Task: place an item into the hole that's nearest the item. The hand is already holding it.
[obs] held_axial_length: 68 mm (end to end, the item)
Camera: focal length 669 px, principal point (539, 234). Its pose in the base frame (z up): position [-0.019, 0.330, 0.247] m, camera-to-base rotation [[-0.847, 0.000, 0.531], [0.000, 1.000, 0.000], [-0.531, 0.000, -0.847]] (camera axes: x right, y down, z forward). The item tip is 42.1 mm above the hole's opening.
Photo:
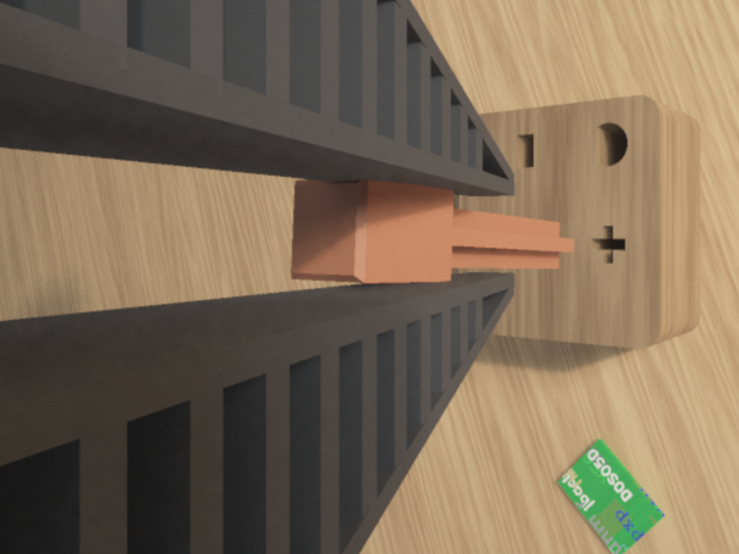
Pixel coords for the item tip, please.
(554, 245)
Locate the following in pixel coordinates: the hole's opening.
(607, 244)
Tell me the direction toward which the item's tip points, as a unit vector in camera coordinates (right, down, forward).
[0.50, 0.05, 0.86]
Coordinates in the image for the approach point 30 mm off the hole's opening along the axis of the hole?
(554, 246)
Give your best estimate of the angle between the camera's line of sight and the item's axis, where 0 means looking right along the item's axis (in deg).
29 degrees
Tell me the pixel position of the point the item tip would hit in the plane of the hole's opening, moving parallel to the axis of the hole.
(631, 243)
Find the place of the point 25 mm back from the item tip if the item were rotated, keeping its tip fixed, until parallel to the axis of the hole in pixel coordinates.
(489, 247)
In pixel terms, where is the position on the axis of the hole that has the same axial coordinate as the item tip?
(527, 246)
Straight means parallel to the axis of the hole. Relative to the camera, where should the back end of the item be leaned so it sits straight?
Away from the camera
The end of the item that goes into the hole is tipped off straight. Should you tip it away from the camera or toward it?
toward
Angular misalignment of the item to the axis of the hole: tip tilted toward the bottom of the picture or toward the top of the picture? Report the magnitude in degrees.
Down, 3 degrees
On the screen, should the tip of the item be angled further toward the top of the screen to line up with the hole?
Yes
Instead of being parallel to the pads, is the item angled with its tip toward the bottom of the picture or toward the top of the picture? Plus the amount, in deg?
Down, 3 degrees
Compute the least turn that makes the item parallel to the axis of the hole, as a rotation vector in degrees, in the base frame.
[-3, 2, 0]
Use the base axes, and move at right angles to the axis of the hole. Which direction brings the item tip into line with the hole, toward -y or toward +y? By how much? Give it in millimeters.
+y, 0.3 mm
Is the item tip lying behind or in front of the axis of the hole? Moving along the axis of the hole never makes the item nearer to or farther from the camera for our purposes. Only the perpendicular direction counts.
In front
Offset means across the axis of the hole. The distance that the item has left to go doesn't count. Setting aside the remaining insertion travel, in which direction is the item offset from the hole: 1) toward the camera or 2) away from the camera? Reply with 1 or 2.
1
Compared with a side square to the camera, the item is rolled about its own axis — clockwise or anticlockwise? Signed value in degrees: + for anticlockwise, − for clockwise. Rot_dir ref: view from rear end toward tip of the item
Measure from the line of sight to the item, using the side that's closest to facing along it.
3
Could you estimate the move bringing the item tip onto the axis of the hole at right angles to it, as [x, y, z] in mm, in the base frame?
[7.4, 0.3, 0.0]
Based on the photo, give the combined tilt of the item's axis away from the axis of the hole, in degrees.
3 degrees
